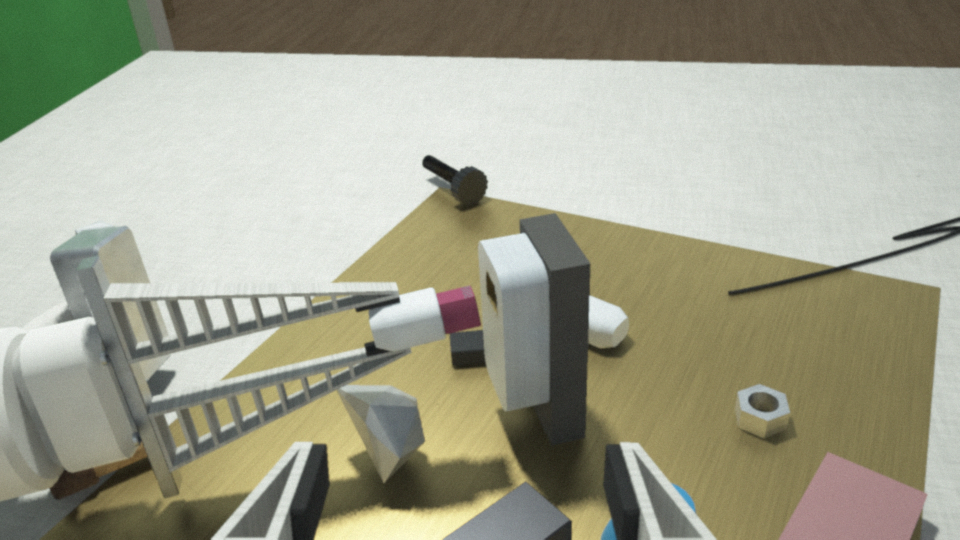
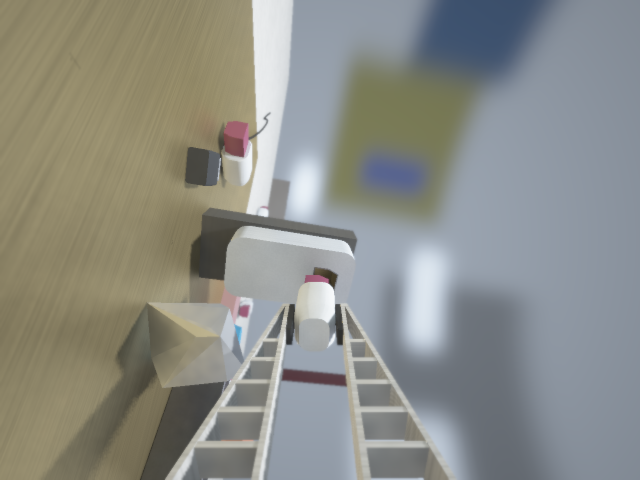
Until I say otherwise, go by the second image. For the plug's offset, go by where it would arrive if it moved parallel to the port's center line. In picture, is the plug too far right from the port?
No

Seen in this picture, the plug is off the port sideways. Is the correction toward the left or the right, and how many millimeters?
Toward the right, 4.0 mm

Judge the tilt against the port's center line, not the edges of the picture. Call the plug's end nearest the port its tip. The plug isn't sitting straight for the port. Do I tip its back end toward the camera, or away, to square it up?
Away

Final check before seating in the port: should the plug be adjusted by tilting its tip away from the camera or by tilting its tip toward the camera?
It should be adjusted by tilting its tip 4° toward the camera.

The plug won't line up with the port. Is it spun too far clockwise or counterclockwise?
It's spun 11° too far counterclockwise.

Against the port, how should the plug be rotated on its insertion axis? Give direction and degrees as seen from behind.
Clockwise 11°

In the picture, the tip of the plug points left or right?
right
